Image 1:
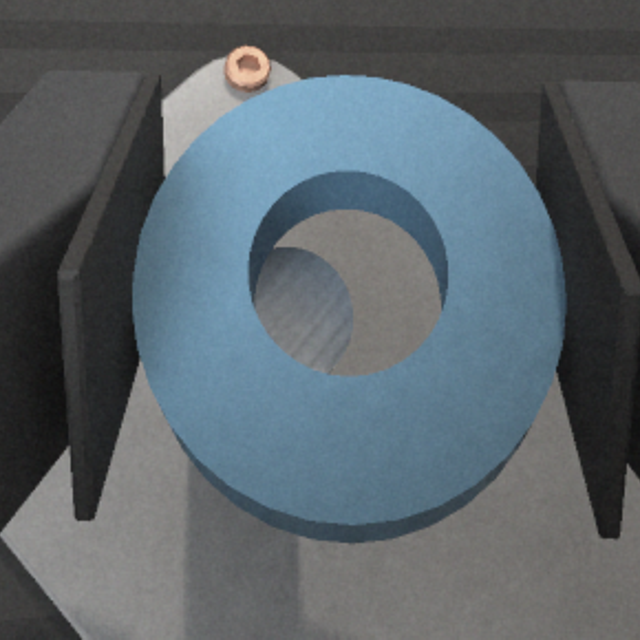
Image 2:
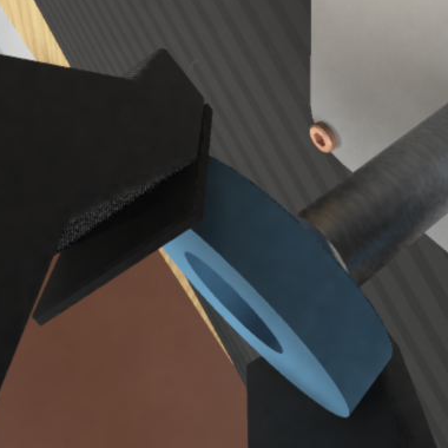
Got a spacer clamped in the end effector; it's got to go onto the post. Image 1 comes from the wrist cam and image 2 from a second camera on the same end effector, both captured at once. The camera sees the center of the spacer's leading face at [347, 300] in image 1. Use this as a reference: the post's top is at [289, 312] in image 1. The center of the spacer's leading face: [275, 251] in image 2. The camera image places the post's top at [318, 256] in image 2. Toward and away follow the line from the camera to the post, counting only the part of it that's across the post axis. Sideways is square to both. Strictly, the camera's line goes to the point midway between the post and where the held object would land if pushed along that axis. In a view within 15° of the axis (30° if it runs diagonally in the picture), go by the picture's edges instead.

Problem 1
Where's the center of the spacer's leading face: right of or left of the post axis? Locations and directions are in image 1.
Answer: right
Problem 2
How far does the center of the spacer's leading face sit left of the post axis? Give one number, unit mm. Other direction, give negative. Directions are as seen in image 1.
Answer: -4
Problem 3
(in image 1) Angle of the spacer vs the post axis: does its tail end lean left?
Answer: yes
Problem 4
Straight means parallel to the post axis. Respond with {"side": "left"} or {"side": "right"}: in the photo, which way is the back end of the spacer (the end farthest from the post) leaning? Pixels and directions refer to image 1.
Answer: {"side": "left"}
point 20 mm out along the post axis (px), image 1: [333, 230]
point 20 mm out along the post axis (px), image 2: [199, 349]
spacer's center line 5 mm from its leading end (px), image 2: [249, 280]
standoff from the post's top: 5 mm
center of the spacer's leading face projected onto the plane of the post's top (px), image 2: [306, 228]
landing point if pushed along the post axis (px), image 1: [335, 320]
